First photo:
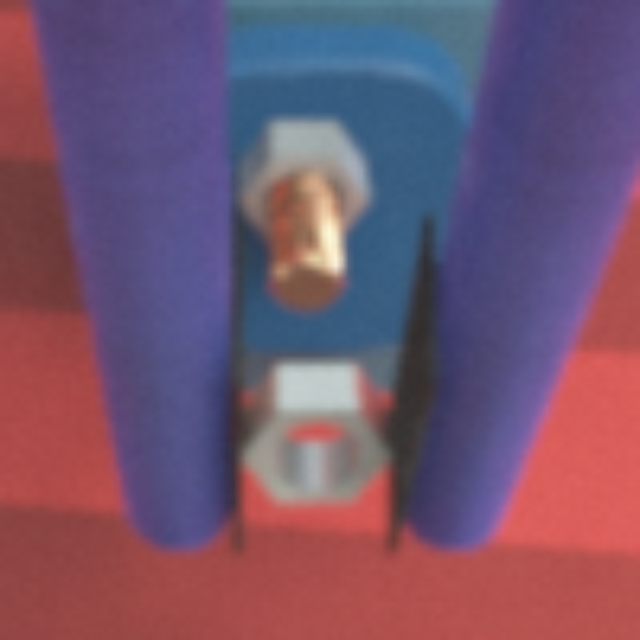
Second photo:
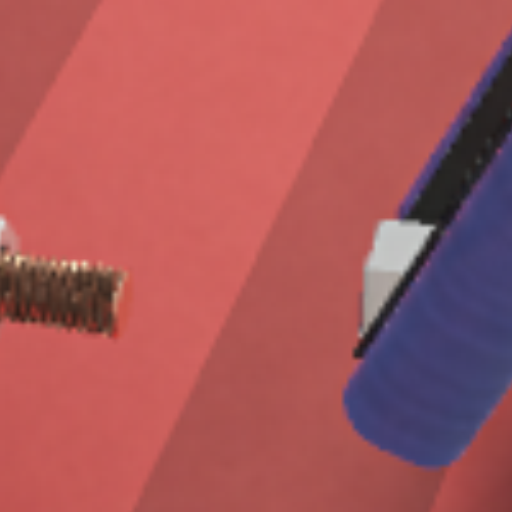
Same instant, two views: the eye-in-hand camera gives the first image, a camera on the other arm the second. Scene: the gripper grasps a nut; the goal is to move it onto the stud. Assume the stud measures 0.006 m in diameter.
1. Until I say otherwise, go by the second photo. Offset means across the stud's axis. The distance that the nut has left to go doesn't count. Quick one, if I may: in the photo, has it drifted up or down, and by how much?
Up, 5 mm
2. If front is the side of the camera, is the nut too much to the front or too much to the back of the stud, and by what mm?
Too much to the front, 5 mm.
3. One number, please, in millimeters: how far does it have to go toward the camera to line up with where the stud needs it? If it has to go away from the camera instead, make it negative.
-5 mm
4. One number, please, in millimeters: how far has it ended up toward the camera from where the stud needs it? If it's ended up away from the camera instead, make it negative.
+5 mm
